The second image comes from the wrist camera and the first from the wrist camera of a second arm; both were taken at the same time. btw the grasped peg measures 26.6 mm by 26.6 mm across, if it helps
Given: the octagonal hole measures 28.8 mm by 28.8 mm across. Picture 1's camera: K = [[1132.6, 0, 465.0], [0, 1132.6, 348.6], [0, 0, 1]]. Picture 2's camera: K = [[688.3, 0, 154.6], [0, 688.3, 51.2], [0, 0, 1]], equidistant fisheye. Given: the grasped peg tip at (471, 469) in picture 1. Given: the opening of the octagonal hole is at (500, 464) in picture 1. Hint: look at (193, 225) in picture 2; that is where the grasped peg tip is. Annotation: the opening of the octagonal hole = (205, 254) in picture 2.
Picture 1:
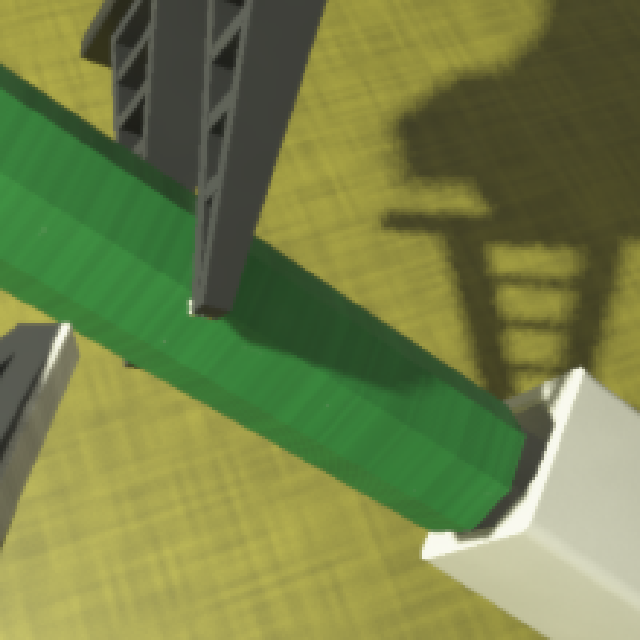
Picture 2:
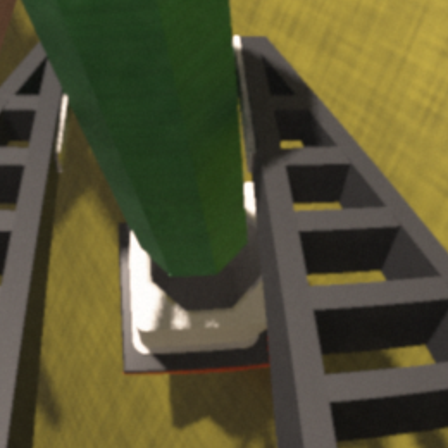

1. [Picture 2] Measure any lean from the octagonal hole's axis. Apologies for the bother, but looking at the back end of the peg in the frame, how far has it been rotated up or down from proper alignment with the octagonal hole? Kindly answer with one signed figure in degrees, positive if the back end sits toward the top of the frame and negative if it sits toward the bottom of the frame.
+6°
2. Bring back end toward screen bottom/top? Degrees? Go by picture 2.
Toward screen bottom, 6°
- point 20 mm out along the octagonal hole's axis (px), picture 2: (211, 236)
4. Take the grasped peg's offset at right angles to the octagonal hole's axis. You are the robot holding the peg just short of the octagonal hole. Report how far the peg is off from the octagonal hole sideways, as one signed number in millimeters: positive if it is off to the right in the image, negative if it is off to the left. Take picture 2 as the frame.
-3 mm
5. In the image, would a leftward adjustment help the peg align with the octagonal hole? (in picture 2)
No
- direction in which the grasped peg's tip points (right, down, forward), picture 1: [0.71, 0.49, 0.50]
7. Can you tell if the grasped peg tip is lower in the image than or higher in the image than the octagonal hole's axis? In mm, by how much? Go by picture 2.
higher, 6 mm
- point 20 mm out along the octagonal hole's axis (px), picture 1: (423, 411)
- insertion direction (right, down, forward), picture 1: [0.76, 0.55, 0.34]
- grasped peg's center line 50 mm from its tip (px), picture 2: (168, 130)
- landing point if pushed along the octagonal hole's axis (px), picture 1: (499, 488)
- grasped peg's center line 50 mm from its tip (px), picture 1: (265, 341)
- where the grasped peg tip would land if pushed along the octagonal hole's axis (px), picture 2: (191, 232)
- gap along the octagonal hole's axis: 7 mm
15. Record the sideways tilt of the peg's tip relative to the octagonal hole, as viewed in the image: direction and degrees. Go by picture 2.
Right, 8°
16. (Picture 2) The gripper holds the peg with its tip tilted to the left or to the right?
The tip is tilted to the right.
